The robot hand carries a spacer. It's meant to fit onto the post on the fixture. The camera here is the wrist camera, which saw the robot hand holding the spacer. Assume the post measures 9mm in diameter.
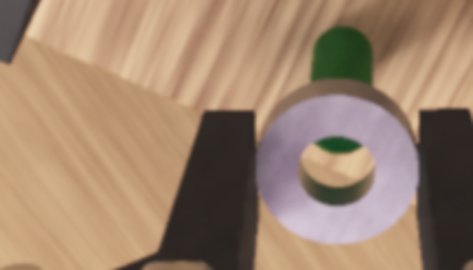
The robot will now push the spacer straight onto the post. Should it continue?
Yes. It's lined up and straight, so slide it straight on.
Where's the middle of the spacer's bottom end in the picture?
[337, 152]
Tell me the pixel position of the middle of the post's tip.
[339, 126]
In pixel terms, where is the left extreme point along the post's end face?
[312, 125]
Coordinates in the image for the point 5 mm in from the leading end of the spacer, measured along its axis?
[337, 169]
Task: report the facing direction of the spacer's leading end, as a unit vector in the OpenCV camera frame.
[0.01, -0.50, 0.86]
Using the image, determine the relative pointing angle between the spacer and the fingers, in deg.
1 degree
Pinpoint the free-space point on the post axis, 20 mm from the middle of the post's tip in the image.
[337, 195]
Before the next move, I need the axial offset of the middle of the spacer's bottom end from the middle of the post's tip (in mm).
7.9 mm
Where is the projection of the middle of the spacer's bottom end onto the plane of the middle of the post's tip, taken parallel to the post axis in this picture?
[338, 126]
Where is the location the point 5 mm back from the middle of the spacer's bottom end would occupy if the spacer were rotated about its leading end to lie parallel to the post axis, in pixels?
[337, 169]
